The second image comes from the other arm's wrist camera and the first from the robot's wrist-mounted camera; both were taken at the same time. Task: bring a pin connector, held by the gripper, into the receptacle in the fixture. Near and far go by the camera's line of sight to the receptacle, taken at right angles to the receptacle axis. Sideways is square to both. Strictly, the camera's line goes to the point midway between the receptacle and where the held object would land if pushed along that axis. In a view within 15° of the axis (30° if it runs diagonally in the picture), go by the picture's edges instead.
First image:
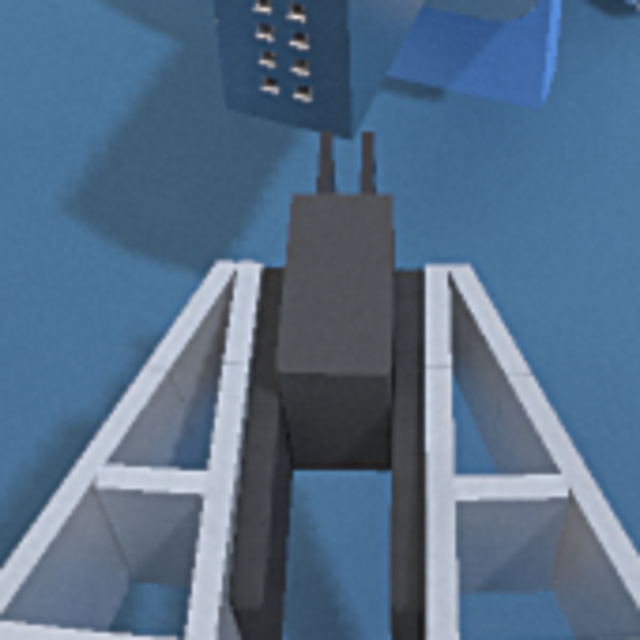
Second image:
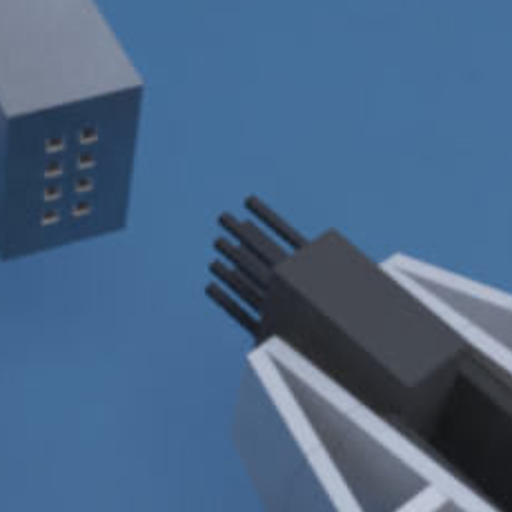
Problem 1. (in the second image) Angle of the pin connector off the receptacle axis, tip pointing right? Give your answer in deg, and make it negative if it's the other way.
-16
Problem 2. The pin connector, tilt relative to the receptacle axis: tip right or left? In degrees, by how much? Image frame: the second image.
Left, 16 degrees
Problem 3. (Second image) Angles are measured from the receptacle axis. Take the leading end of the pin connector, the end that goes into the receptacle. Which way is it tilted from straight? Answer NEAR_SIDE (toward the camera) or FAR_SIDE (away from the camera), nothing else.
NEAR_SIDE
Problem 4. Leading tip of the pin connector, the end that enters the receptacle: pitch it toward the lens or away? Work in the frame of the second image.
Away
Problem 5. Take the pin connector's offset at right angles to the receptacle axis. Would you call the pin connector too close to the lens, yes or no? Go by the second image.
No
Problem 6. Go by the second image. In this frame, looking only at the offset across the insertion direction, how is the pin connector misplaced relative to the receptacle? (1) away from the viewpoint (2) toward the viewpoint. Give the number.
1
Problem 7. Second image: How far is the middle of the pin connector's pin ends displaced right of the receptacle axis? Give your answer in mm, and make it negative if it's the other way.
+10.1
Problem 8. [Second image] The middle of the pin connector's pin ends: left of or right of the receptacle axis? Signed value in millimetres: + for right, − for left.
+10.1
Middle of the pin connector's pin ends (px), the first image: (349, 176)
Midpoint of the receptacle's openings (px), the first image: (282, 48)
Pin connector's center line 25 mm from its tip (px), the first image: (338, 420)
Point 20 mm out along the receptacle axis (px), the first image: (193, 193)
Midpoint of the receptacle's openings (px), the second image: (70, 176)
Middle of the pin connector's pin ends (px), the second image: (228, 244)
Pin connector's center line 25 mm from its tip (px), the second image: (417, 410)
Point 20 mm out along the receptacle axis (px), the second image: (151, 324)
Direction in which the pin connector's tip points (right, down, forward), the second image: [-0.64, -0.61, 0.47]
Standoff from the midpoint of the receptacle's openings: 12.7 mm
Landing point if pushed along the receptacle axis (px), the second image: (174, 155)
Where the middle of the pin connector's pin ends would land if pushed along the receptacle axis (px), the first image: (396, 83)
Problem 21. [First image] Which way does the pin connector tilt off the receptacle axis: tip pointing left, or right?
Left
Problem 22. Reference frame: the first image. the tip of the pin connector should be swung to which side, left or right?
right
